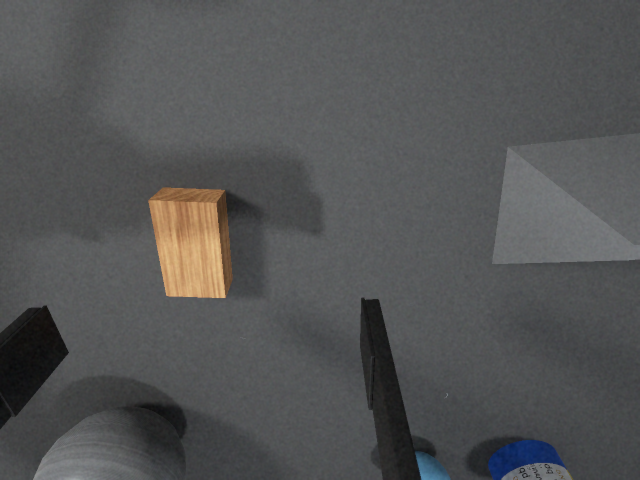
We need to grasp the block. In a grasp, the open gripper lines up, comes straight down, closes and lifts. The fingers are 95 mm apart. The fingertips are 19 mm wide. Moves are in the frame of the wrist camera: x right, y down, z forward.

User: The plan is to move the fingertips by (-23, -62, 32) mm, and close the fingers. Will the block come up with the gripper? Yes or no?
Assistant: No
